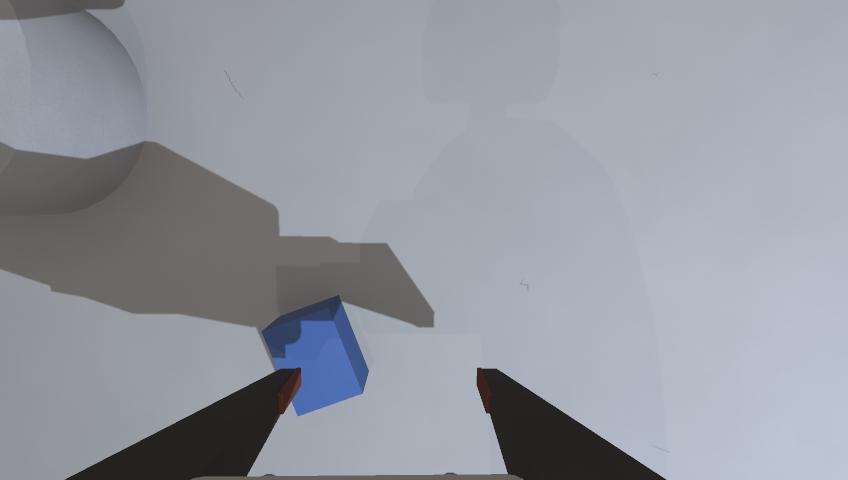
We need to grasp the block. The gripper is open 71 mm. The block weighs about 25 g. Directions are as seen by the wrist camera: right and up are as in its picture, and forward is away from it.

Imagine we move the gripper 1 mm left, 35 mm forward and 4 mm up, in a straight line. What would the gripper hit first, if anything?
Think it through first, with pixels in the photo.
Path of the gripper's tip: (389, 376) to (394, 341)
Height above the table: 35 mm to 0 mm
After 15 mm, a finger hits the block at (311, 352).
Answer: The block

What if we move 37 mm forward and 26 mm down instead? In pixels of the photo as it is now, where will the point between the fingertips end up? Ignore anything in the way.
(396, 397)

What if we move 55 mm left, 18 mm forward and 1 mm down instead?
(273, 361)

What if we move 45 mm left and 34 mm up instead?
(278, 292)

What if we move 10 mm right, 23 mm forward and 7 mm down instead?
(415, 372)
